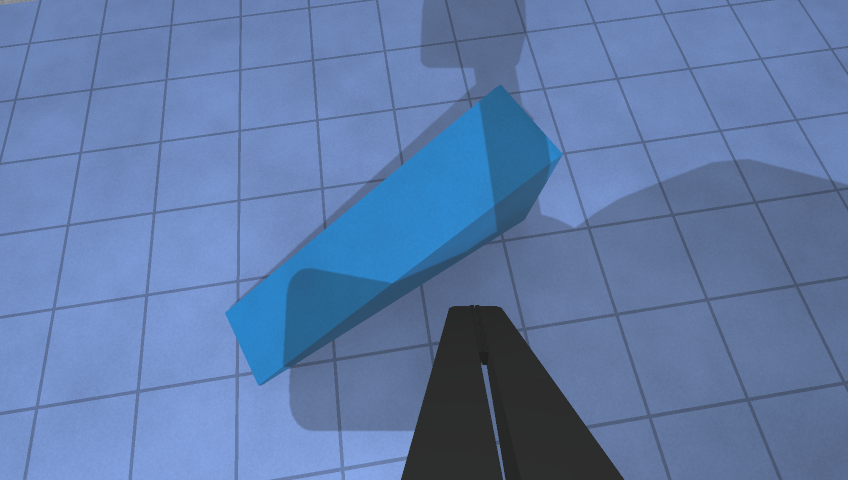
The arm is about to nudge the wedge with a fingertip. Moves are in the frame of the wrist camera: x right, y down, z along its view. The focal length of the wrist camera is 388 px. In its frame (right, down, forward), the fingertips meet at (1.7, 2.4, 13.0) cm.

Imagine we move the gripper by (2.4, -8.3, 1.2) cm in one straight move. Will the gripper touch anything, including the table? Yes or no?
Yes

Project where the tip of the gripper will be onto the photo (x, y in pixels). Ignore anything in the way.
(534, 79)

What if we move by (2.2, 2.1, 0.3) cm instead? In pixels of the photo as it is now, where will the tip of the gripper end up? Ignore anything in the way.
(538, 370)
